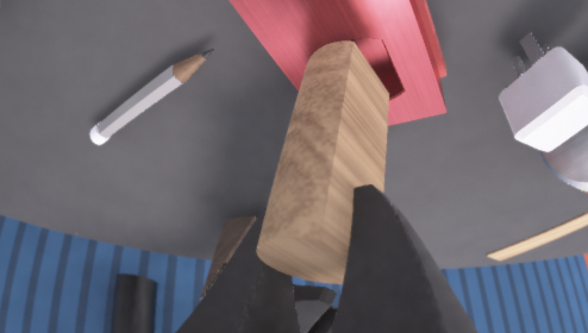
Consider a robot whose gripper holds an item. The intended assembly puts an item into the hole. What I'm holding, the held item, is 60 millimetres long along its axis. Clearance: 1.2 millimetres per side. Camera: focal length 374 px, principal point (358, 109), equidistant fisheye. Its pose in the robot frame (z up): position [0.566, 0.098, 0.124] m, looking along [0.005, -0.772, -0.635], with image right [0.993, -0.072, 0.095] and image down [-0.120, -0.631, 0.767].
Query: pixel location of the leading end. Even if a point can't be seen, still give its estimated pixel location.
(350, 77)
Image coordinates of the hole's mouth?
(366, 74)
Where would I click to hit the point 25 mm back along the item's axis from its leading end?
(339, 139)
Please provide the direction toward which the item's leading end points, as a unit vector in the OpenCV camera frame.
[0.09, -0.72, 0.68]
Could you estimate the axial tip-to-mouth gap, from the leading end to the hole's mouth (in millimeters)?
3.0
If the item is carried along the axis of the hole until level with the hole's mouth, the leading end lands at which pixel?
(350, 70)
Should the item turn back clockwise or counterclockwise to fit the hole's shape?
clockwise
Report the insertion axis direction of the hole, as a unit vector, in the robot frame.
[0.10, 0.03, -0.99]
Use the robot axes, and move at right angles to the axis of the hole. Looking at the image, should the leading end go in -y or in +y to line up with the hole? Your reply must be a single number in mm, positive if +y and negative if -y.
-2.4
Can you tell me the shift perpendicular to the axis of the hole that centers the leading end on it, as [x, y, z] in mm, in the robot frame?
[4.9, -2.4, 0.4]
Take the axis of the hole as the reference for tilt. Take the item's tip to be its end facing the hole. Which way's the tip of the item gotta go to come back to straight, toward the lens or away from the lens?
Toward
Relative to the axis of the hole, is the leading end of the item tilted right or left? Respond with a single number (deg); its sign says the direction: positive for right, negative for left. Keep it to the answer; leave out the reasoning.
5
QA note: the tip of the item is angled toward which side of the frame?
Right
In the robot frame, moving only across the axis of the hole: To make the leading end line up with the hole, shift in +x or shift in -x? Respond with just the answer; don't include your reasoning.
+x
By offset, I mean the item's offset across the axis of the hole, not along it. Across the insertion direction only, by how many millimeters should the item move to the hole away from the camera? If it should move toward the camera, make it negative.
+2.0 mm
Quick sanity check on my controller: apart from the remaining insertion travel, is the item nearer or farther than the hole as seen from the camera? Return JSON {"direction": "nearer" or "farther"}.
{"direction": "nearer"}
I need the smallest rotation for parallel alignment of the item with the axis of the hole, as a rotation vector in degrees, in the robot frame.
[6, 5, 1]
